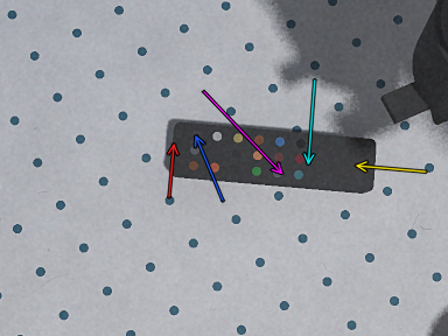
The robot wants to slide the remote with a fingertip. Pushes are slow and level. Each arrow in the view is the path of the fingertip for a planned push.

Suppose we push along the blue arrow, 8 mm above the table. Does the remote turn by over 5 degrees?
Yes

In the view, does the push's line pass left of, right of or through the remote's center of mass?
Left of it

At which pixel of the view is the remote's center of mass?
(272, 158)

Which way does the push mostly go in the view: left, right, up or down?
up

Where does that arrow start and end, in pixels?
From (222, 200) to (196, 136)
